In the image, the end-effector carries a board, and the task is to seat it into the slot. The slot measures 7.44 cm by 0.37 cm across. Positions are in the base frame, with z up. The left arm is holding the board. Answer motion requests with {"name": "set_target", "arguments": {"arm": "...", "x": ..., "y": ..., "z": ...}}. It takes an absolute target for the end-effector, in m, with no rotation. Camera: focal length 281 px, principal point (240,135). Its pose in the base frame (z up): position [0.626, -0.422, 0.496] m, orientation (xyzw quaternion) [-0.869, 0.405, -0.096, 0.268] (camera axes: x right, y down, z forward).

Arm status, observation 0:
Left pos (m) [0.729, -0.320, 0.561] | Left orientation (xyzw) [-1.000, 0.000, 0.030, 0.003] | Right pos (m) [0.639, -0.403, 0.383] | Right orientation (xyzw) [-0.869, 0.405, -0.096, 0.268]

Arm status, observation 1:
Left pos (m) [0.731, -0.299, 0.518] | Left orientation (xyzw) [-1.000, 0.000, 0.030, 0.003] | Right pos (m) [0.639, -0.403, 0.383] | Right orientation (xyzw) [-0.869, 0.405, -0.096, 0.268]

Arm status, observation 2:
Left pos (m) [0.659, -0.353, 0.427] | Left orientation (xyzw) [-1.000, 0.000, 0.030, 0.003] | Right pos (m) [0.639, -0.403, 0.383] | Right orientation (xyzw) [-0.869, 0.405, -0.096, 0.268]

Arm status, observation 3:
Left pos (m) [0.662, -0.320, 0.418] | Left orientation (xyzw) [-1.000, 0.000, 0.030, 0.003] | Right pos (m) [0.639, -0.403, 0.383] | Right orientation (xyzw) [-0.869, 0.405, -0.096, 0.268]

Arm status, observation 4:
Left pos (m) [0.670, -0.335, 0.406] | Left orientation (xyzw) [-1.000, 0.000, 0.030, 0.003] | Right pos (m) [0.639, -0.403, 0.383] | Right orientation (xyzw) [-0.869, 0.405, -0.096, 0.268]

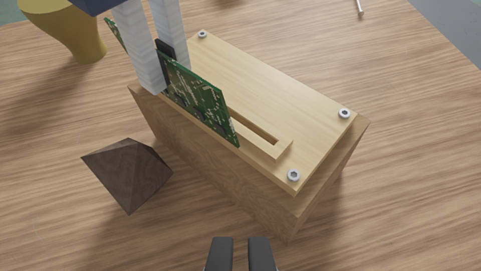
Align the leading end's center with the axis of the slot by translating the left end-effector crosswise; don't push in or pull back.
{"name": "set_target", "arguments": {"arm": "left", "x": 0.685, "y": -0.346, "z": 0.406}}
